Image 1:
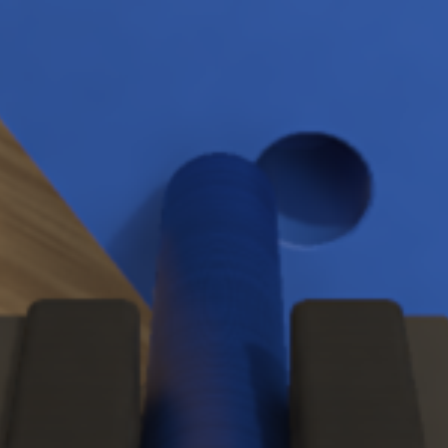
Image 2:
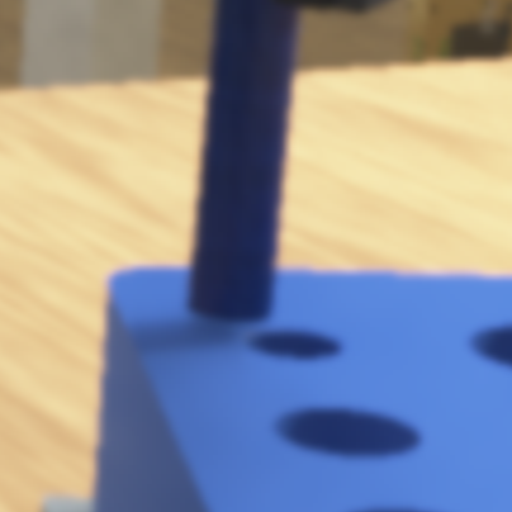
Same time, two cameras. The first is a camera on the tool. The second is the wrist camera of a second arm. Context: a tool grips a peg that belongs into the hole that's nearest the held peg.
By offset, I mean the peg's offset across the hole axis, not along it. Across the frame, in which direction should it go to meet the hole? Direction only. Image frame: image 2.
right

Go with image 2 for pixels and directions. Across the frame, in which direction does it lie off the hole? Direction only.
left

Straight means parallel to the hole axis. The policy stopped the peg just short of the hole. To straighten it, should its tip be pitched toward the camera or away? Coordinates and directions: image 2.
Its tip should be pitched away from the camera.

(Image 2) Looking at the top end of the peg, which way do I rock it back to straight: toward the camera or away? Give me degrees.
Toward the camera, 3°

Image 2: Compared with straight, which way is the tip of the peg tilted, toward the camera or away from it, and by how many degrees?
Toward the camera, 3°

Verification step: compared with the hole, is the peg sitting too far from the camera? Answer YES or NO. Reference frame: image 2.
YES

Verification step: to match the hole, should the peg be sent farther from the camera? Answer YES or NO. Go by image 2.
NO

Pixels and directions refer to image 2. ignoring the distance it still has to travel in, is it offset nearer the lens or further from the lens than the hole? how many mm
further from the lens, 2.7 mm
